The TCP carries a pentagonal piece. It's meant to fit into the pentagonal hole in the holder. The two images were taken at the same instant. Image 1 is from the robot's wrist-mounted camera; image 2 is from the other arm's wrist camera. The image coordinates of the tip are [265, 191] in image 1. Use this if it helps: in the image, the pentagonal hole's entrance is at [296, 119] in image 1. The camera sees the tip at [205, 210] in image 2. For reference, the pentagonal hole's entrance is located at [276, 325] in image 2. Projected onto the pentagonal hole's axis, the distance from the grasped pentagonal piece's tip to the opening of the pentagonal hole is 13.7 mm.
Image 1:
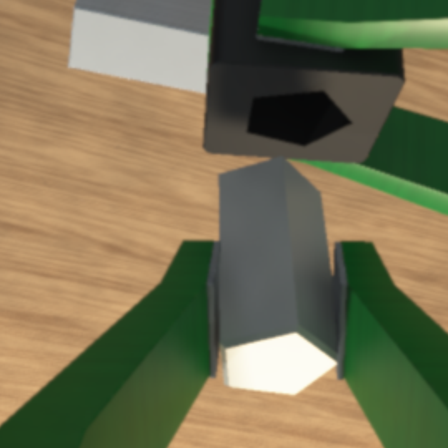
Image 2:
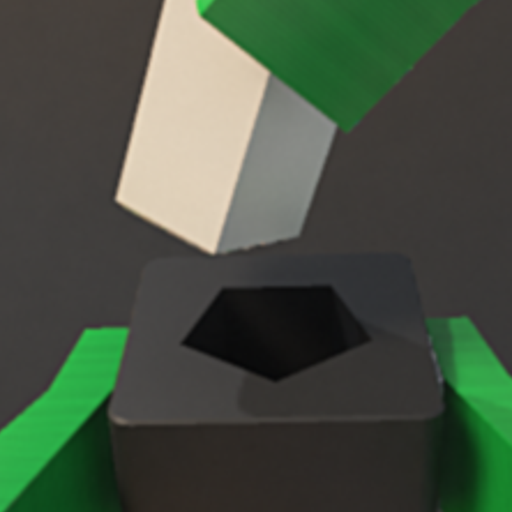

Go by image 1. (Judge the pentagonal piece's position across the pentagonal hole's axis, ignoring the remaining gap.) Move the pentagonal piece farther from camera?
No
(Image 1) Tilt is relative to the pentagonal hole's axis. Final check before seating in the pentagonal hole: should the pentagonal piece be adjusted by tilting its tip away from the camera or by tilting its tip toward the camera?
It should be adjusted by tilting its tip 18° toward the camera.
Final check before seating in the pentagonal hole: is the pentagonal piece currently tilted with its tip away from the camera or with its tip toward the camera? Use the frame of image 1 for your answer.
It is tilted with its tip 18° away from the camera.
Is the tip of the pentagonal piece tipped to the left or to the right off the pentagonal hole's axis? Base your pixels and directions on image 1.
Left
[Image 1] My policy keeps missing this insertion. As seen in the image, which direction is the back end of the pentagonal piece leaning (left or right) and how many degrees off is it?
Right, 4 degrees
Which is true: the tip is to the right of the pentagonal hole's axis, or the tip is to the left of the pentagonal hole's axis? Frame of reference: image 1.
Left
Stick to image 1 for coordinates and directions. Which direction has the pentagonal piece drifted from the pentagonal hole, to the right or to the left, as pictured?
It has drifted to the left.
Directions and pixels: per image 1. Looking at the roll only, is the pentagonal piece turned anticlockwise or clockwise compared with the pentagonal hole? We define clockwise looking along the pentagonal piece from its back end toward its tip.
Anticlockwise
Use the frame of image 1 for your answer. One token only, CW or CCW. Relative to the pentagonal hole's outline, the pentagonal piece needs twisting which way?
CW
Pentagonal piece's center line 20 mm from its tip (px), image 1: [269, 263]
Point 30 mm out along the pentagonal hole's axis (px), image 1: [297, 248]
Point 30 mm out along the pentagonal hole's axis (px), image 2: [267, 100]
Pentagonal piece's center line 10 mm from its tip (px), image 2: [226, 139]
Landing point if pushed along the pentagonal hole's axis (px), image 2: [211, 305]
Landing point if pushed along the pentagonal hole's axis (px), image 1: [265, 136]
